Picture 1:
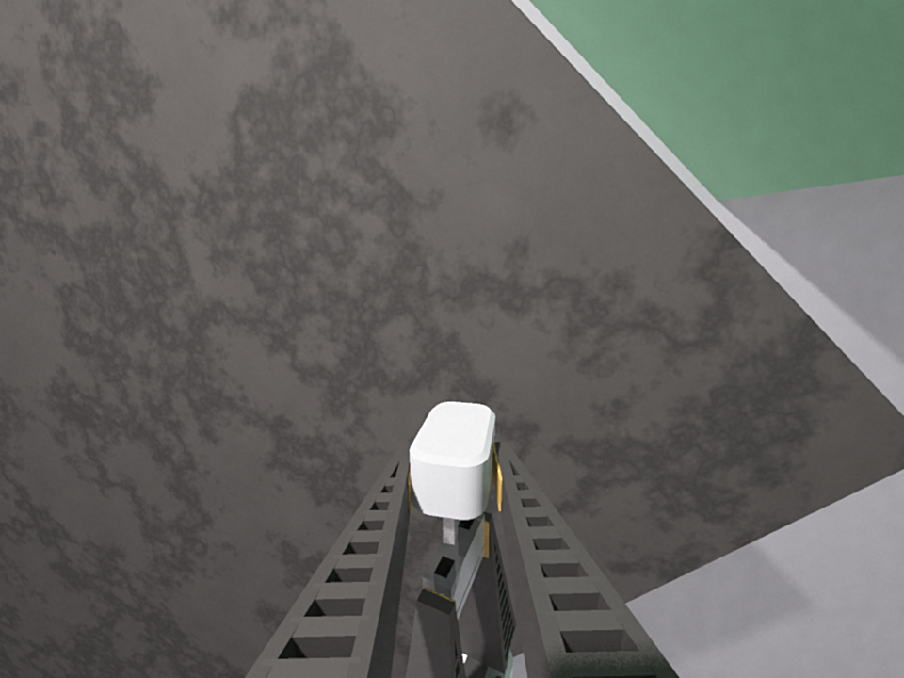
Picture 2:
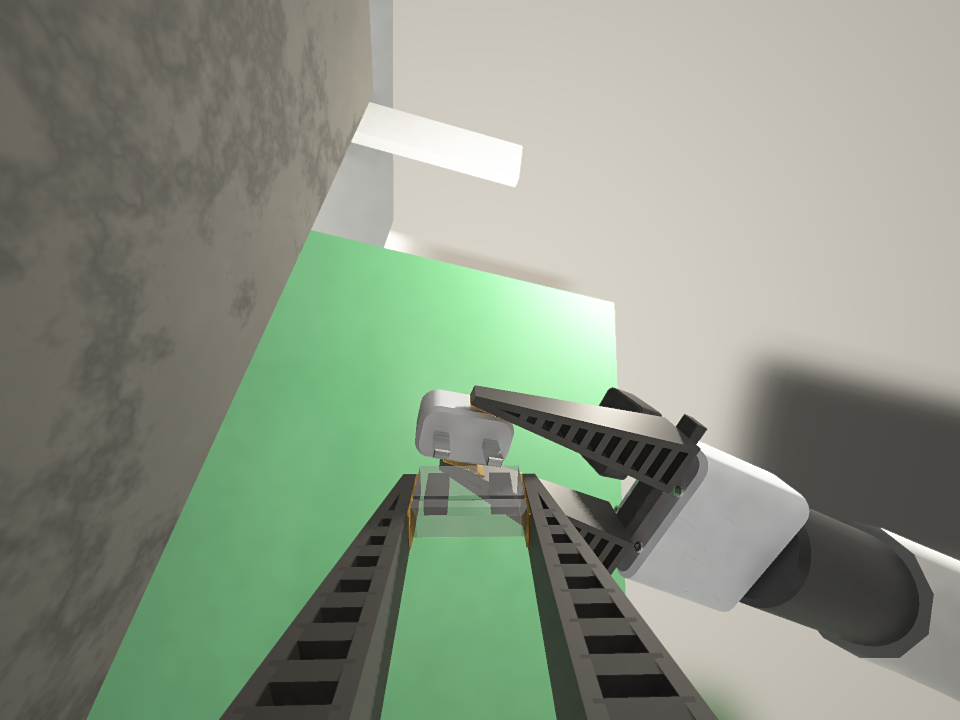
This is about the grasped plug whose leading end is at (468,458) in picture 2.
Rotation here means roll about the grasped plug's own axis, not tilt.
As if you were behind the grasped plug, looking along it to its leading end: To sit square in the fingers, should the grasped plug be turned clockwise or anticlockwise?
anticlockwise
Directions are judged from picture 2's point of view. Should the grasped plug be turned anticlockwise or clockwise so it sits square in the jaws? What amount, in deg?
clockwise, 11°
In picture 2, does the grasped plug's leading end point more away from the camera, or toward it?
toward
